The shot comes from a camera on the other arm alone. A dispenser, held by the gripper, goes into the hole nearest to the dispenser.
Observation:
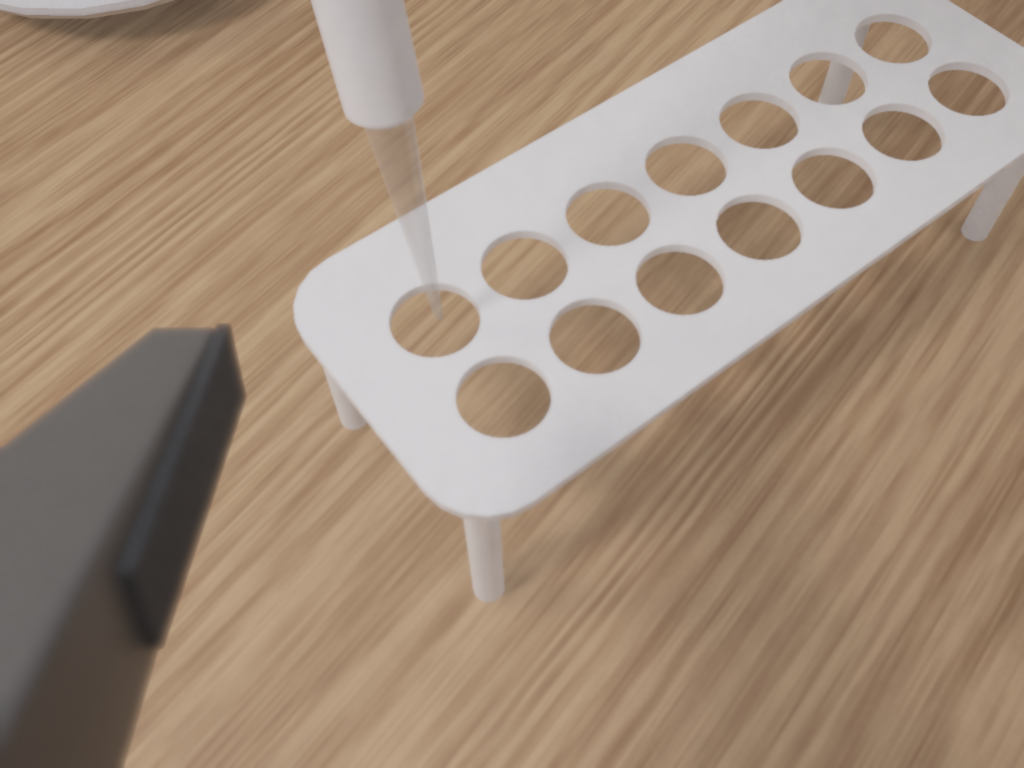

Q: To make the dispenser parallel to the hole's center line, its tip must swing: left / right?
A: left

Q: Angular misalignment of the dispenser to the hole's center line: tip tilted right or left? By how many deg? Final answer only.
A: right, 5°
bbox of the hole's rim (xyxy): [389, 283, 480, 357]
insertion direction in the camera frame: [0.02, 0.53, 0.85]
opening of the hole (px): (434, 319)

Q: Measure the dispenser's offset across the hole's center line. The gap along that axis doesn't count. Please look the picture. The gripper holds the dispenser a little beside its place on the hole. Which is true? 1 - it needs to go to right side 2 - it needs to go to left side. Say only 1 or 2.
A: 2

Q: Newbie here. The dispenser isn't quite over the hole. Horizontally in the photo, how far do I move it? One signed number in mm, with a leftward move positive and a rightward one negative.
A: +0.6 mm

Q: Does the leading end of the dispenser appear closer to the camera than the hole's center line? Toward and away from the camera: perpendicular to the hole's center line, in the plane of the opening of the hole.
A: yes
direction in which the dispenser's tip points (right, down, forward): [0.11, 0.62, 0.78]
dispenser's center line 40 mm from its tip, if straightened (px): (409, 98)
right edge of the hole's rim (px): (480, 313)
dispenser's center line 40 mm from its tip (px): (376, 74)
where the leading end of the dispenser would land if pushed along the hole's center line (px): (440, 328)
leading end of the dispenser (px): (438, 317)

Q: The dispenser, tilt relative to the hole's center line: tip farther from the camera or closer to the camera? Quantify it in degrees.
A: closer, 7°
